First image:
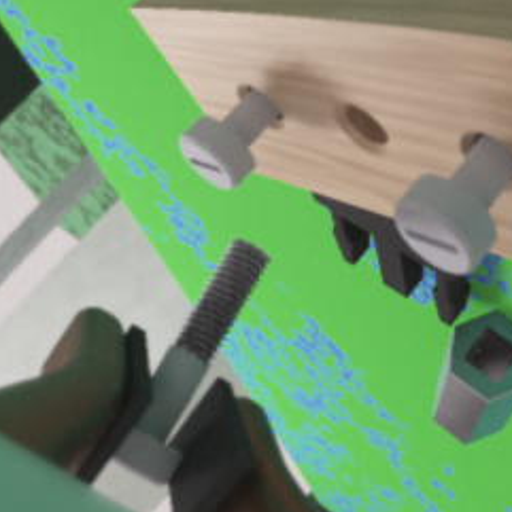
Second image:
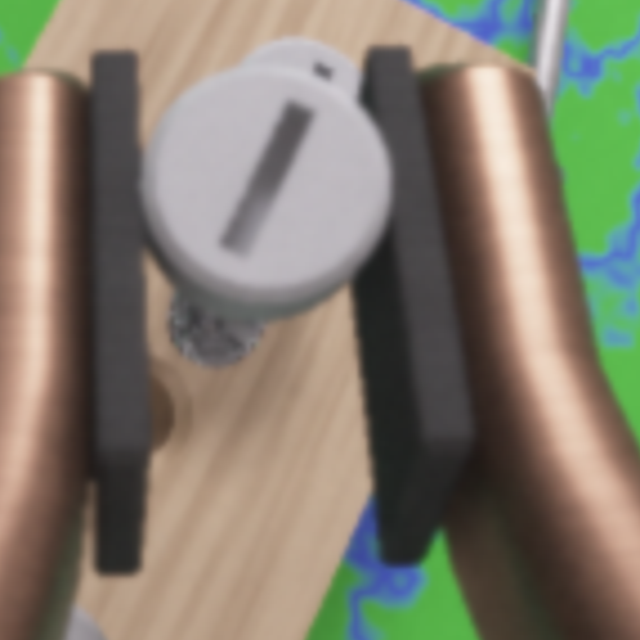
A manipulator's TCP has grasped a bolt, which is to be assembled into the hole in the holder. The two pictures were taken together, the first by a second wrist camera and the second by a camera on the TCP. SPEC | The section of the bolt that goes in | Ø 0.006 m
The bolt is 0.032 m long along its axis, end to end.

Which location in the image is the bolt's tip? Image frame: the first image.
(252, 248)

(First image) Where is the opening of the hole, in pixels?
(362, 129)

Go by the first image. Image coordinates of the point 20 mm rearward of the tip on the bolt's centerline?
(173, 383)

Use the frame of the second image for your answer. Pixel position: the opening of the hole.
(130, 411)

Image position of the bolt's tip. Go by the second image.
(214, 323)

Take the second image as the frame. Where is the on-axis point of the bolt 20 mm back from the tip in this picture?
(244, 243)

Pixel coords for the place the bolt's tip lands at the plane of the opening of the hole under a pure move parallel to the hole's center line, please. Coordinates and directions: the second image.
(128, 383)

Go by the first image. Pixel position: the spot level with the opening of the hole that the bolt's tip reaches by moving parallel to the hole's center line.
(355, 132)

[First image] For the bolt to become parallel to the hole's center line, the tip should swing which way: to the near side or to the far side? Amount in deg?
far side, 3 degrees

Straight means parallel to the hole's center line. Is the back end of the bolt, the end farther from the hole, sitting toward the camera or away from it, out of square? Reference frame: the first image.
Away from it

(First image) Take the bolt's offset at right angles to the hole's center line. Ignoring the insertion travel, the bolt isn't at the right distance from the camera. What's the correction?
Bring it closer to the camera.

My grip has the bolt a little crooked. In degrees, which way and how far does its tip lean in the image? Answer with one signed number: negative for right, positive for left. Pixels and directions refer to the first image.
12°
